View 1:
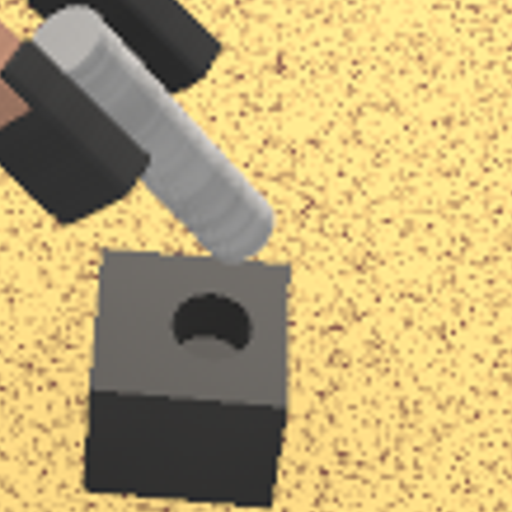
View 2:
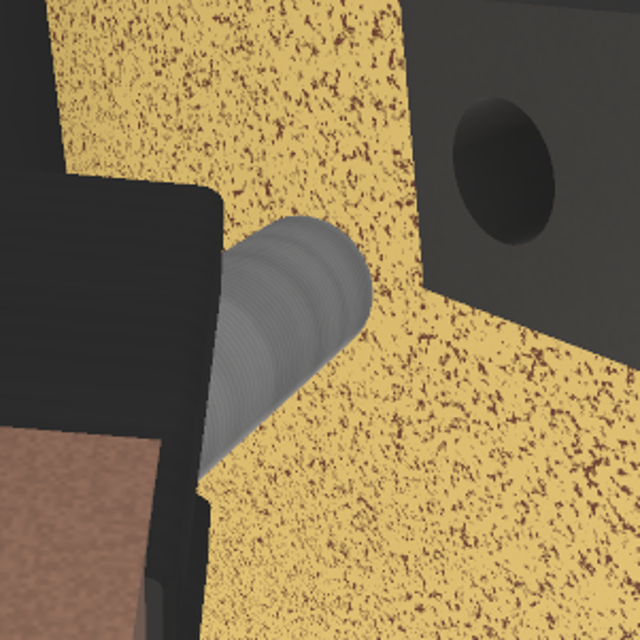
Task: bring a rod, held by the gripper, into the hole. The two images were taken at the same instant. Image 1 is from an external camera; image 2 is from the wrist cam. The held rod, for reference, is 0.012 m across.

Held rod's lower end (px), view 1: [240, 229]
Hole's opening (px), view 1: [212, 326]
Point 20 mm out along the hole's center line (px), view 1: [221, 249]
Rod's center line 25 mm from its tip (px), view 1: [162, 145]
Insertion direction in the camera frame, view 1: [-0.02, 0.75, 0.66]
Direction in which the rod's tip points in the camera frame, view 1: [0.52, 0.61, 0.59]
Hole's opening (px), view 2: [501, 173]
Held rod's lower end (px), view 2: [306, 286]
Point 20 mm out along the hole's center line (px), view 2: [313, 242]
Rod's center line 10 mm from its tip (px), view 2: [254, 325]
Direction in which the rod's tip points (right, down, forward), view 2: [0.43, -0.45, 0.78]
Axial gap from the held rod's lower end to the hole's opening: 19 mm
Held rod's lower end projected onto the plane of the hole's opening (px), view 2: [482, 217]
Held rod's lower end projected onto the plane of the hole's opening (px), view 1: [230, 304]
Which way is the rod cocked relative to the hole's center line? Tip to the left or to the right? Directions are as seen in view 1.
Right
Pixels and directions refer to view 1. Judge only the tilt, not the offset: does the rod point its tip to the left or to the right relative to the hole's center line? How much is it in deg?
32 deg right
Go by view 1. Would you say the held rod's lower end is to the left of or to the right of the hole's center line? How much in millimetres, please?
2 mm right
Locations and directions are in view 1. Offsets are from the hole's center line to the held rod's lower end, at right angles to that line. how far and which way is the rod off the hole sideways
2 mm right
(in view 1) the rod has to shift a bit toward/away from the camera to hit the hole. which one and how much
toward, 5 mm
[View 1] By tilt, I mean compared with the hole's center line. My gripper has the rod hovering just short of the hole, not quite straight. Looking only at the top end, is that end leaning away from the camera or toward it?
Toward the camera.
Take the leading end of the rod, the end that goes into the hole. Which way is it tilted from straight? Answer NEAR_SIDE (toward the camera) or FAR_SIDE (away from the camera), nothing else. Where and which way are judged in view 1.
FAR_SIDE
